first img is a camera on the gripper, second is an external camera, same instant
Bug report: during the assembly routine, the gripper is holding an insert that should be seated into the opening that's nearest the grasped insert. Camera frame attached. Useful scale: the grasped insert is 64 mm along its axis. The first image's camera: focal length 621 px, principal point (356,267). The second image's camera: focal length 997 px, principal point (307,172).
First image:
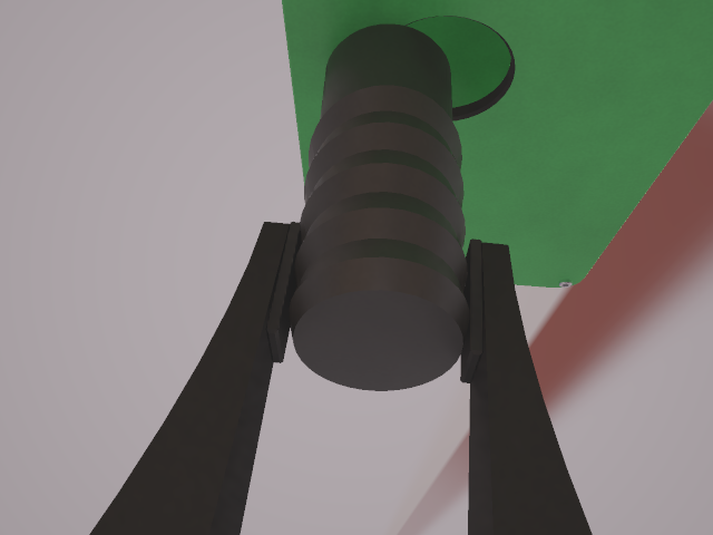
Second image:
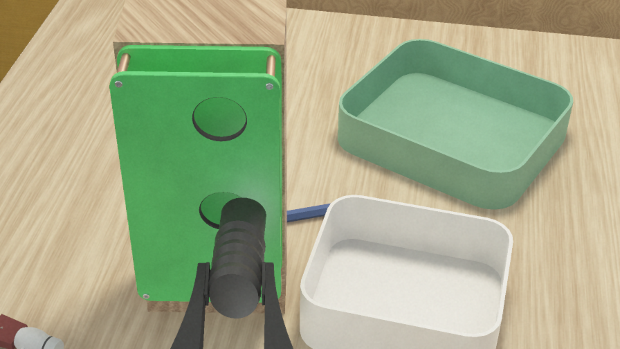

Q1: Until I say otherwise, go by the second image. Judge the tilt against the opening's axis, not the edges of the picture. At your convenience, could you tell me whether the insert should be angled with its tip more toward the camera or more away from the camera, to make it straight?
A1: Away

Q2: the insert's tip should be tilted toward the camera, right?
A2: no

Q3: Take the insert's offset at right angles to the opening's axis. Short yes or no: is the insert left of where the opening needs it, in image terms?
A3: No

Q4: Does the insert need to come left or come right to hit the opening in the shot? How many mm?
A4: Left, 11.6 mm

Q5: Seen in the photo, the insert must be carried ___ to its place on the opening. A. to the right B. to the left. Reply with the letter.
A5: B
